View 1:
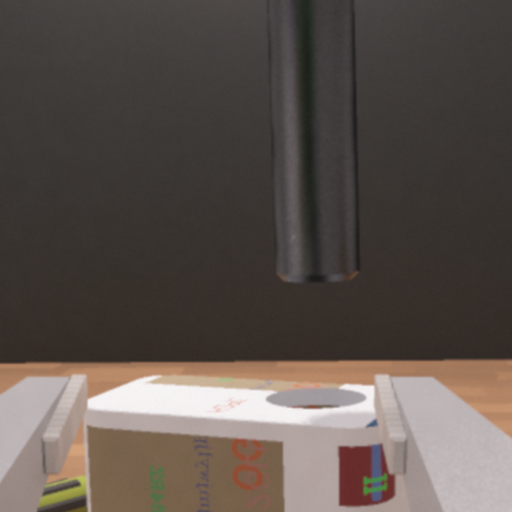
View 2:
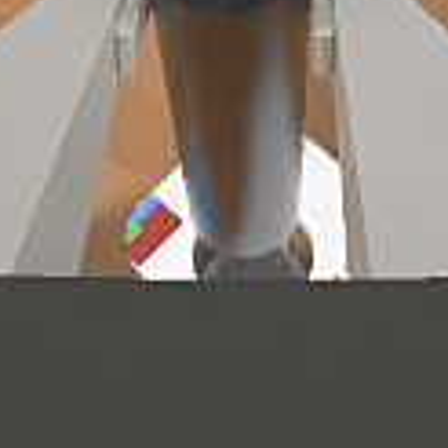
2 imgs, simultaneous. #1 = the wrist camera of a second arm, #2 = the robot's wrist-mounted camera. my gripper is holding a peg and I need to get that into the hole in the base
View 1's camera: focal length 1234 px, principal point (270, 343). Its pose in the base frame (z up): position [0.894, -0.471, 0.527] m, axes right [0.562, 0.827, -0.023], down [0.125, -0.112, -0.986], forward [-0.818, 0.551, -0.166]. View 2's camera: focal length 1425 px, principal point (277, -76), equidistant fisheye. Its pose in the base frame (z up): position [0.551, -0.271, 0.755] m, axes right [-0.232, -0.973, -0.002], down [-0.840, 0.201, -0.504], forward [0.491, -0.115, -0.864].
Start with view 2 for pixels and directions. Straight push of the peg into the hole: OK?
Yes. It's lined up and straight, so guide it straight in.
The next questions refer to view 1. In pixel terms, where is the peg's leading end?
(317, 278)
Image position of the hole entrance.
(316, 397)
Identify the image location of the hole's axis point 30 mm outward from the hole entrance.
(314, 283)
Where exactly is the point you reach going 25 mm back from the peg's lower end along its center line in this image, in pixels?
(315, 180)
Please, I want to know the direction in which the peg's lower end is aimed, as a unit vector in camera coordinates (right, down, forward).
[0.03, 0.99, 0.15]
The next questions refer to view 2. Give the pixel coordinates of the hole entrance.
(252, 254)
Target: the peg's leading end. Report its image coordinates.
(244, 207)
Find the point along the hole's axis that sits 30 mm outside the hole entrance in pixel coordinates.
(250, 209)
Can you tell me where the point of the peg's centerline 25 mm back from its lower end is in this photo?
(241, 164)
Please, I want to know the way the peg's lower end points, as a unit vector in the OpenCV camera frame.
[0.00, 0.49, 0.87]
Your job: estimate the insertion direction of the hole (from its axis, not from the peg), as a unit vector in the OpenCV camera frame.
[0.00, 0.50, 0.86]
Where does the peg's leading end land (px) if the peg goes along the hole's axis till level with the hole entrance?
(248, 253)
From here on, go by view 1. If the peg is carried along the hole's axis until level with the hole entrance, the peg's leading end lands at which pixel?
(319, 397)
